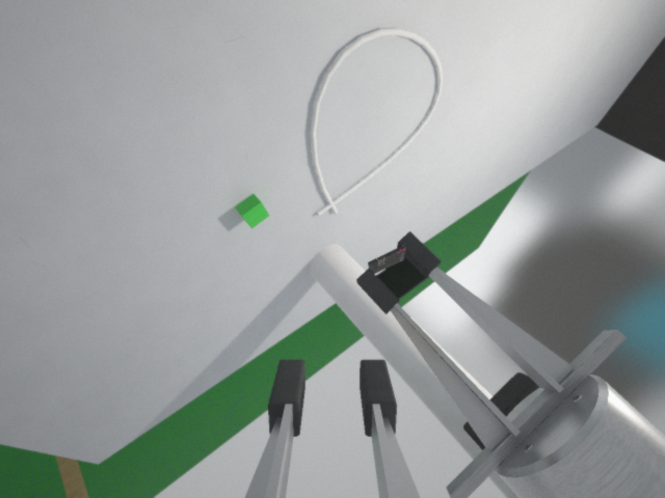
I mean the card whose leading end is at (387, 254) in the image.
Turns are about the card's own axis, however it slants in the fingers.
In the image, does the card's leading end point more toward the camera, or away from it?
toward
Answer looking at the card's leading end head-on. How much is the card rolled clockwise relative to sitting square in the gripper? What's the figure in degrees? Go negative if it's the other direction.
16
